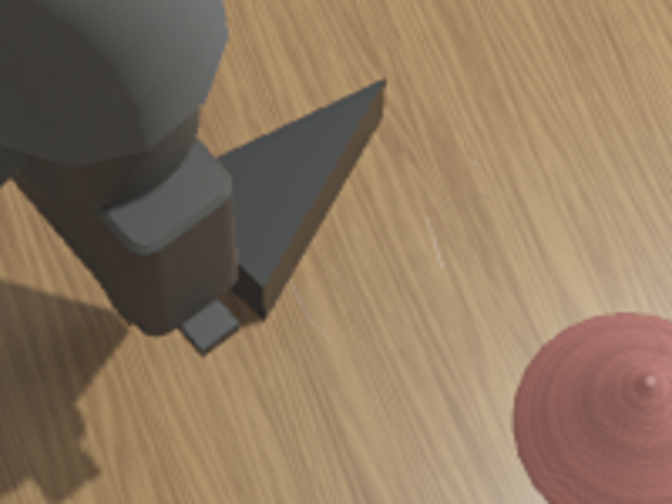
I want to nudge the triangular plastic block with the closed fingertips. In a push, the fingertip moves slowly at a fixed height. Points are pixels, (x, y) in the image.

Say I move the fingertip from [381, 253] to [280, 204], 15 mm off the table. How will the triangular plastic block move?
It slides along with almost no turn.
